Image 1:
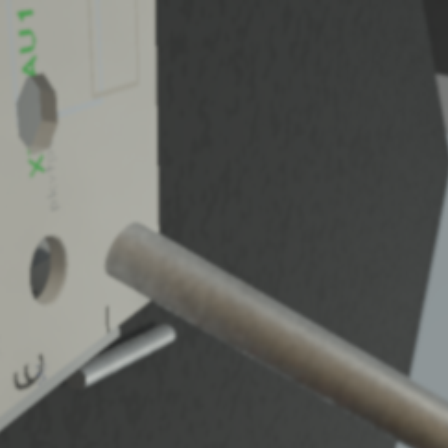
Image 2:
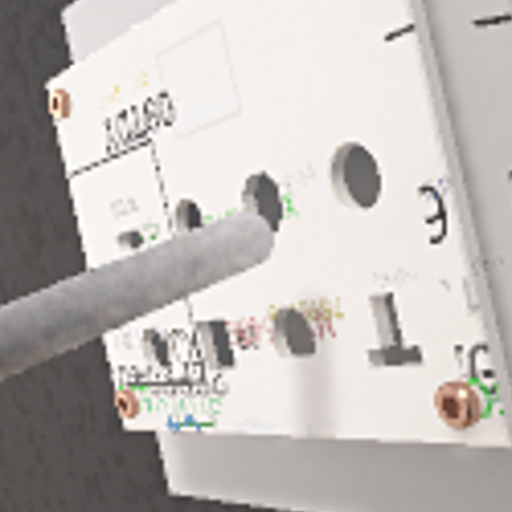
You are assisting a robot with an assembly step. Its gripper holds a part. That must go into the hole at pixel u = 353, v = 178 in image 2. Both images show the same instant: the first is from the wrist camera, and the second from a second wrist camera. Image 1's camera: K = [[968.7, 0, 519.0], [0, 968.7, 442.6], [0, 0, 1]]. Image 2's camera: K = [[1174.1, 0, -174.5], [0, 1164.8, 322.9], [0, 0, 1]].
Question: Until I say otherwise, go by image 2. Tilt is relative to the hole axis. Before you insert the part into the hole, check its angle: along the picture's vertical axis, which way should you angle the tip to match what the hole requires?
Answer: Down
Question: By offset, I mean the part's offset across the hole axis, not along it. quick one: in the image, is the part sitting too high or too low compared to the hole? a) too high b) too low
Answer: b
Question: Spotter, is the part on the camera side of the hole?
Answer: No
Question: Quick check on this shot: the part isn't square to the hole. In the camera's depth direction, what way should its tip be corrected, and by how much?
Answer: Toward the camera, 18°
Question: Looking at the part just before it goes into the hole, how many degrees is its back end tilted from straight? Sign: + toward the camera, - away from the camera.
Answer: +18°
